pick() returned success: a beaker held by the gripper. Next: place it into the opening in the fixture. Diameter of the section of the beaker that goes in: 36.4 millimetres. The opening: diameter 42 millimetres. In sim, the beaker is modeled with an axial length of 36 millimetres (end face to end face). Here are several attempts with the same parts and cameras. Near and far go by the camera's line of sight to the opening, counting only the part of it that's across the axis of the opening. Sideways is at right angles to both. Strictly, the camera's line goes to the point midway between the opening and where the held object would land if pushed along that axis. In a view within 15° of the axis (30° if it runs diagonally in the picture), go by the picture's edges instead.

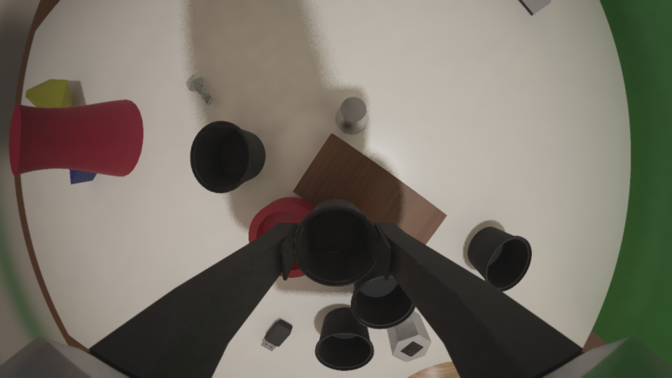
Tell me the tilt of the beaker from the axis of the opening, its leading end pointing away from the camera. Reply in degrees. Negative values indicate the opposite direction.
1

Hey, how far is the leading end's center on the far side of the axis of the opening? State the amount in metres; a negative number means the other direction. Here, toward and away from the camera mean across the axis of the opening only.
-0.0232

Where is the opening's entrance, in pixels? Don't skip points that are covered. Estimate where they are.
(286, 242)

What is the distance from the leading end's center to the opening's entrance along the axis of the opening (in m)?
0.0009 m

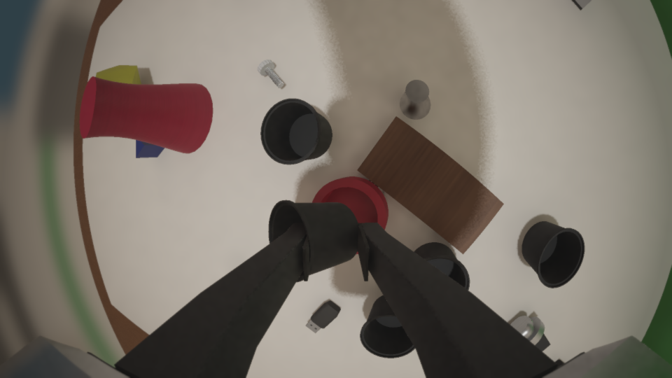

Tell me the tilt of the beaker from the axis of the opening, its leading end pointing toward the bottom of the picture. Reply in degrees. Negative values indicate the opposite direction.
3

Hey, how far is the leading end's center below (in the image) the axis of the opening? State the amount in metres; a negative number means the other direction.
0.0044

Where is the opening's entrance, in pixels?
(346, 217)

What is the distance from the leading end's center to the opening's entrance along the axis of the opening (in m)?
0.0203 m
